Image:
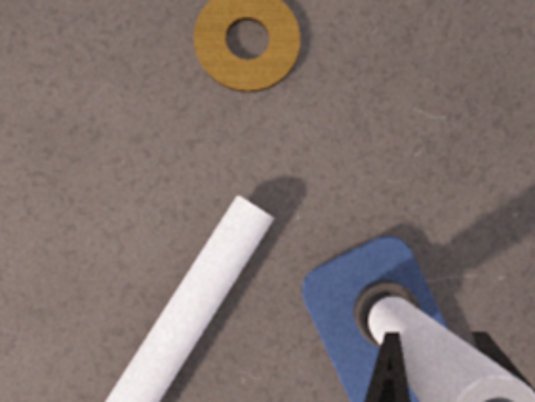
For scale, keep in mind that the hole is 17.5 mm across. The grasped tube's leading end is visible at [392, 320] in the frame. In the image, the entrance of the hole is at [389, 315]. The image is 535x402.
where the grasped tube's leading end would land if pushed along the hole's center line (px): [387, 314]
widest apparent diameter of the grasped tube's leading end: 48 px
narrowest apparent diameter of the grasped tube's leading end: 46 px
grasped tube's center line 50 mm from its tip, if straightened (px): [427, 354]
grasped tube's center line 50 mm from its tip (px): [426, 354]
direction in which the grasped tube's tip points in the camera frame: [-0.09, 0.07, 0.99]
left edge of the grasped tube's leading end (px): [369, 321]
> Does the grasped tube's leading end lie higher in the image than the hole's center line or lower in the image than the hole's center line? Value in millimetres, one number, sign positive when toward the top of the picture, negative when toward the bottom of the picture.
0
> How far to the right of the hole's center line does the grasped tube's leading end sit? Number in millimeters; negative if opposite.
-1
